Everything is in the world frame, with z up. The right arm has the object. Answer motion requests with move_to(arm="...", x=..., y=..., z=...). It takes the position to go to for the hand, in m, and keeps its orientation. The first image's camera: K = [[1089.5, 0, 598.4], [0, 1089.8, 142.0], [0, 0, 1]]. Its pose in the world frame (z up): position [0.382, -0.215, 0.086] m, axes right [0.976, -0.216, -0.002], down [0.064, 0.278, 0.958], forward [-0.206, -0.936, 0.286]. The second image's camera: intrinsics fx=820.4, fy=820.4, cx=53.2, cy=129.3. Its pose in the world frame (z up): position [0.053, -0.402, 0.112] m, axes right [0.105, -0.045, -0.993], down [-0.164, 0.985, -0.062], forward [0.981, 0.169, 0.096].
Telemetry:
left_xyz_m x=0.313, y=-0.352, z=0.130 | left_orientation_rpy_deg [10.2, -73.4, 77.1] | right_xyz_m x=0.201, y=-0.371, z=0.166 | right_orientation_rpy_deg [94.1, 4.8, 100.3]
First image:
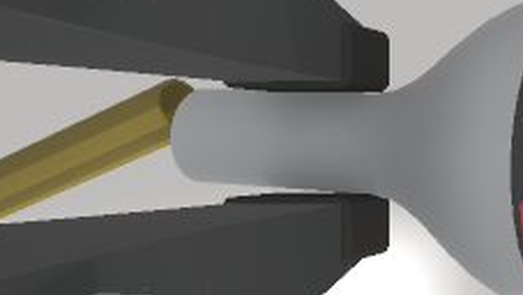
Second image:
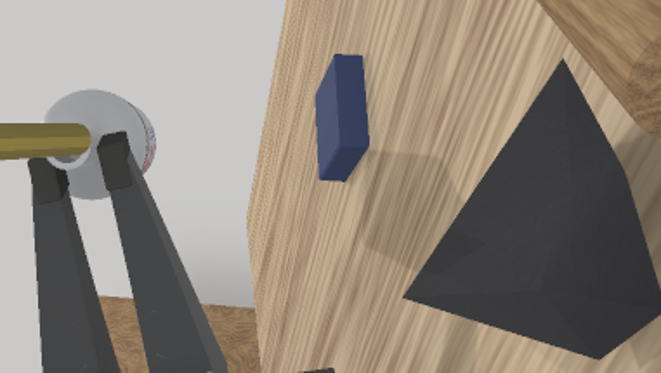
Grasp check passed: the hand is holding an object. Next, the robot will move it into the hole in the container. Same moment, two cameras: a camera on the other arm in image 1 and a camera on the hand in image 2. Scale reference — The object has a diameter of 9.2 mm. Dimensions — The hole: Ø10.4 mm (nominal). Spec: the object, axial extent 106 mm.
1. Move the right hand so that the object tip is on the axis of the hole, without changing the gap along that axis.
move_to(arm="right", x=0.201, y=-0.369, z=0.170)
